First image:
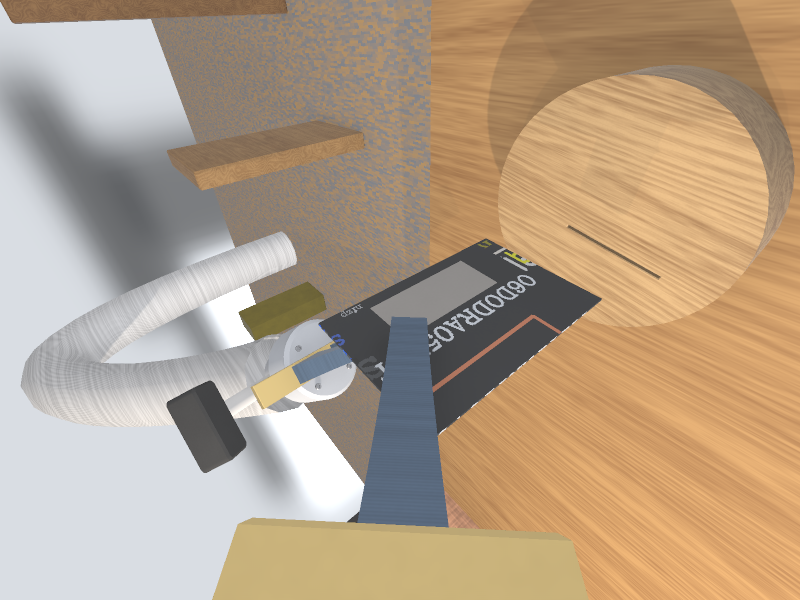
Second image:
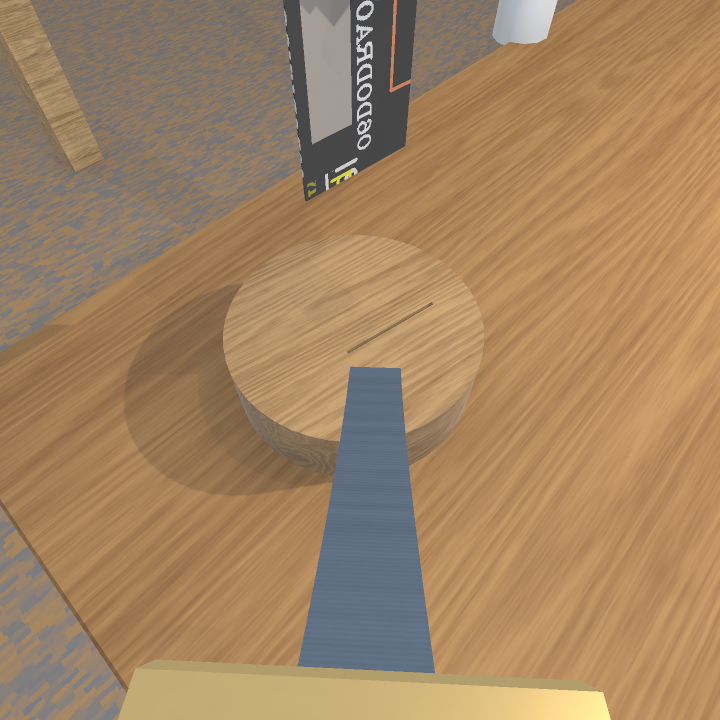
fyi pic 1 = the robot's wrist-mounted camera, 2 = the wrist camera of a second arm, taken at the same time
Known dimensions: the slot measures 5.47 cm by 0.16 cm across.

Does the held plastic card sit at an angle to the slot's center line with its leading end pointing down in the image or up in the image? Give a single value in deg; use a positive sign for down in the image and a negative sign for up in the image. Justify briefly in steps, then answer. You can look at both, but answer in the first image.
Leading end at (537,265)
50 mm back along its center line: (451,320)
If it were straight, that would be at (451,320)
The difference has a component of 0.0 px up in the image
At about 2.15 px/mm, that's 0.0 / 2.15 = 0.0 mm
Its rear end leans asin(0.0 / 50) = 0° that way
Answer: 0
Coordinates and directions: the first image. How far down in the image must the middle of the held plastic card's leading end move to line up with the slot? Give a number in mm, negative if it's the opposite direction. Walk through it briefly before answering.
Leading end at (537,265), slot at (610,250)
Gap along the axis ≈ 78.3 mm
Pushed straight in, it lands at (627,209)
Its miss has a component of 44.4 px up in the image
Scale that way ≈ 1.83 px/mm
Offset = 44.4 / 1.83 = 24.3 mm
Answer: 24.3
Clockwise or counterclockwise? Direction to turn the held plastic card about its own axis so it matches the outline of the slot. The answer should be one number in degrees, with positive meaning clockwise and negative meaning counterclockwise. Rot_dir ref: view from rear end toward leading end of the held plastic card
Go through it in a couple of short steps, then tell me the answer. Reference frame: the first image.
Across its leading end, its midline runs from (488,240) to (598,297)
Matched to the slot, that would run from (490,234) to (594,303)
So it's rolled about 7° counterclockwise
Answer: 7
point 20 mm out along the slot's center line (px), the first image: (591,263)
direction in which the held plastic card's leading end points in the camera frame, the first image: [0.77, -0.42, 0.48]
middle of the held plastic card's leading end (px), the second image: (357,172)
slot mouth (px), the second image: (391,326)
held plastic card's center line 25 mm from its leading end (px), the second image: (357,112)
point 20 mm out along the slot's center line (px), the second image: (393,300)
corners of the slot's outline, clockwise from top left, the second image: (347,350), (429,302), (431,304), (349,352)
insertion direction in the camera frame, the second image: [0.00, 0.57, 0.82]
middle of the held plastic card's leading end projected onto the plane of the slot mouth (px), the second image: (358,300)
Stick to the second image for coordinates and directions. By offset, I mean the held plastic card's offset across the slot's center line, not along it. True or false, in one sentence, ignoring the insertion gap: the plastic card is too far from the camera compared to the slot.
True, it is too far from the camera.
